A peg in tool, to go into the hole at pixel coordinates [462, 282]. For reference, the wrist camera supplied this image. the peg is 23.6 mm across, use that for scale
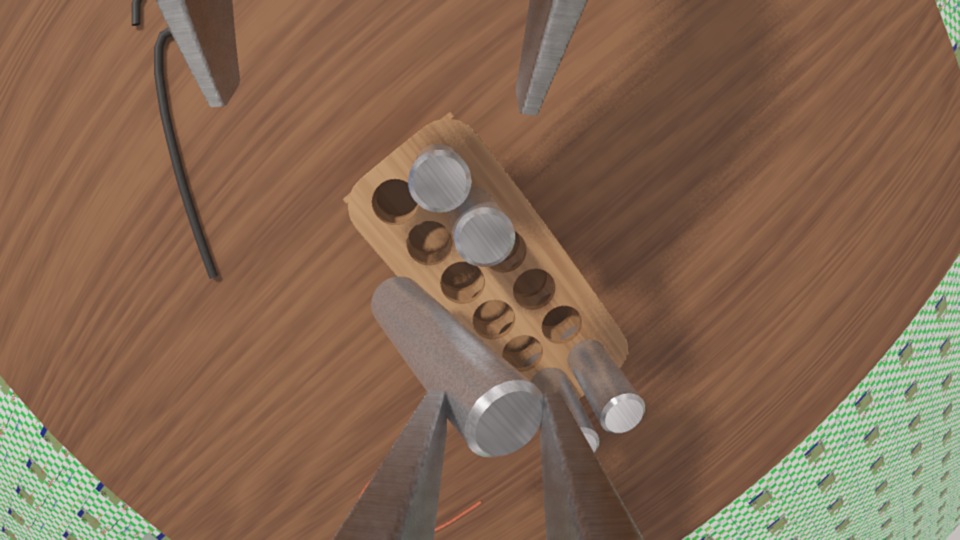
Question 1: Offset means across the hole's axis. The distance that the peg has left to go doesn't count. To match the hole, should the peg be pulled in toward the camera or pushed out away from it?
Pushed out

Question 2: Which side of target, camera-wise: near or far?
Near.

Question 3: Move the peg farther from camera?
Yes

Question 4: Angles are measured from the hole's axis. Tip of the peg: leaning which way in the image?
Left

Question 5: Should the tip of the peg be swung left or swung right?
It should be swung right.

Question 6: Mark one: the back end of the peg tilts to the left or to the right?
right

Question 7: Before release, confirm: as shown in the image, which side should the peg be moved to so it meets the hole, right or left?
Right

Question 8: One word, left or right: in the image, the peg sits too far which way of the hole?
left

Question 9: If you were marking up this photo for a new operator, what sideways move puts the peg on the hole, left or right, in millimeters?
Right, 31 mm
